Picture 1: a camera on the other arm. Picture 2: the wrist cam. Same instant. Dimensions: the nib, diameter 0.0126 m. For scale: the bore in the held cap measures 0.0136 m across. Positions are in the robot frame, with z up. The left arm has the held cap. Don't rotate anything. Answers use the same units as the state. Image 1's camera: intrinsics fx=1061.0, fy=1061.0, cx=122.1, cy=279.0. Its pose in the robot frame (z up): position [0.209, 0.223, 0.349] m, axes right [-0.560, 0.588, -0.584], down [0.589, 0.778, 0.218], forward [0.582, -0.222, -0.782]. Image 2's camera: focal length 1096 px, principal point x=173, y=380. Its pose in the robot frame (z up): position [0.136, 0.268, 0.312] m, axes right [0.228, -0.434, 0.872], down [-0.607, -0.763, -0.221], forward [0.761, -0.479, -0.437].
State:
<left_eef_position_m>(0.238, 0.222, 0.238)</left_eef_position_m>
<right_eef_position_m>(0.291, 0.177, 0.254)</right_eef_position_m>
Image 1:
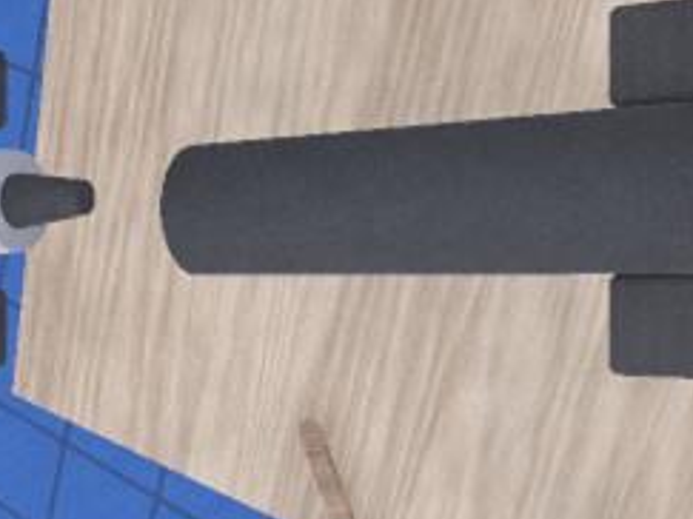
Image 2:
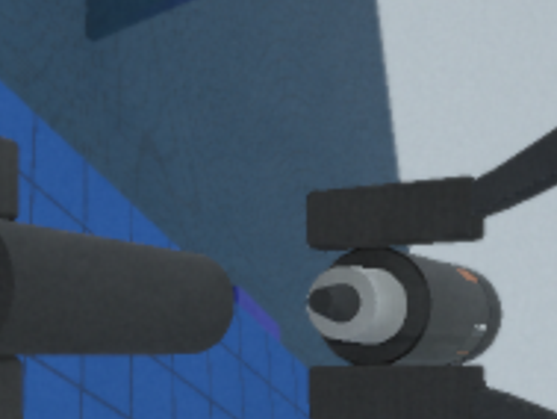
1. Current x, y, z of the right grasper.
(0.291, 0.177, 0.254)
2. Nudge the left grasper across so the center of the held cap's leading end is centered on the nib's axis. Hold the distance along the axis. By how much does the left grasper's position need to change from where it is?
(-0.004, -0.003, 0.021)
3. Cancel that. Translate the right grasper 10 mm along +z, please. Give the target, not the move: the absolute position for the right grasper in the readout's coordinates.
(0.291, 0.177, 0.264)
